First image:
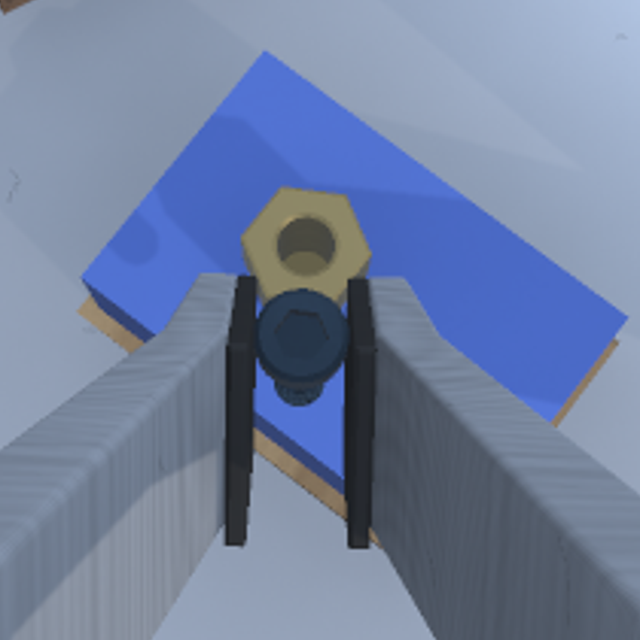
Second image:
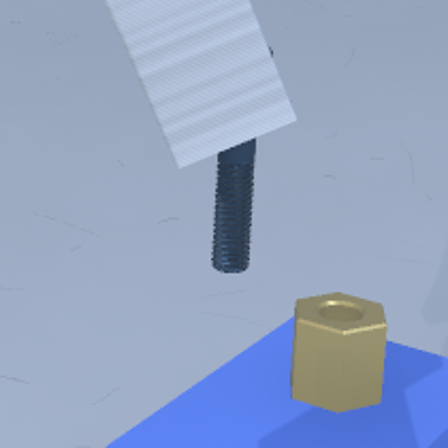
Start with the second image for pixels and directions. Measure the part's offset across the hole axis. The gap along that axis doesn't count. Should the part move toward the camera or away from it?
away

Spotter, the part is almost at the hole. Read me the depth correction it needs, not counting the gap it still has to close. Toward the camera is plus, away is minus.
-2.4 mm

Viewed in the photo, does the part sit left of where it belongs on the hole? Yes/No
Yes
